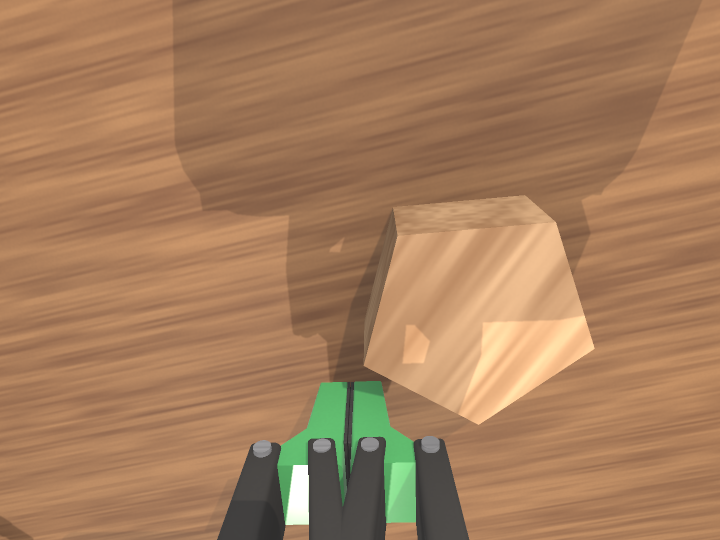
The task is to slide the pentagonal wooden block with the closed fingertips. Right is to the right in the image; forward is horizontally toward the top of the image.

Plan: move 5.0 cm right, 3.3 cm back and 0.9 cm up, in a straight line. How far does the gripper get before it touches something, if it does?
All the way
